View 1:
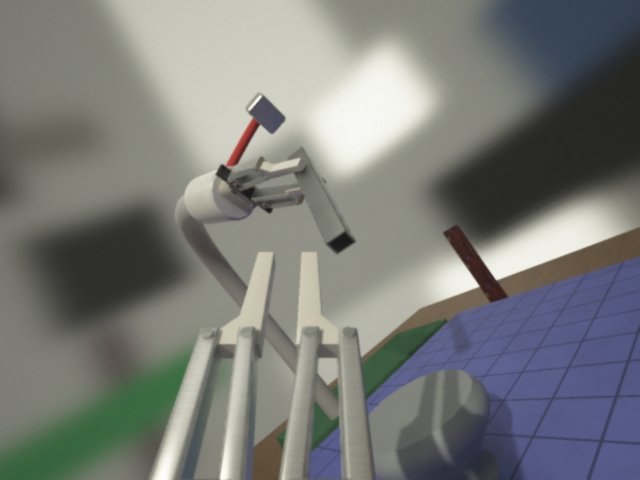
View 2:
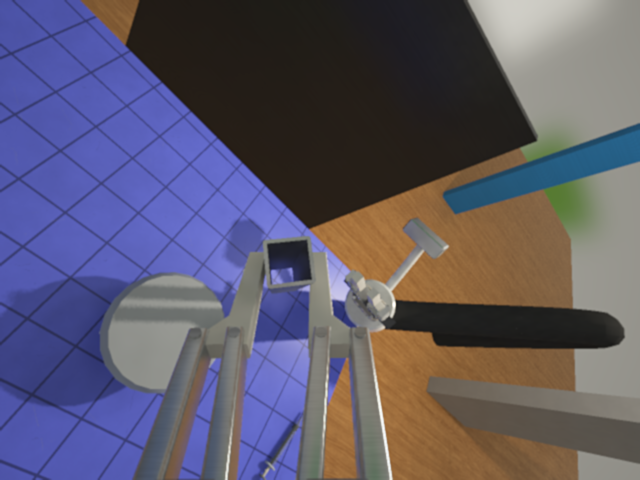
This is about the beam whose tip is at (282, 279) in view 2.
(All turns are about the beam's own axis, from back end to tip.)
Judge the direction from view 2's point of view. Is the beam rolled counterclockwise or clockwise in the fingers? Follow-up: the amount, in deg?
7° counterclockwise

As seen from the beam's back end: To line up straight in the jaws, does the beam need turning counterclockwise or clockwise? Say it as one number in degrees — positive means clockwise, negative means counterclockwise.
7
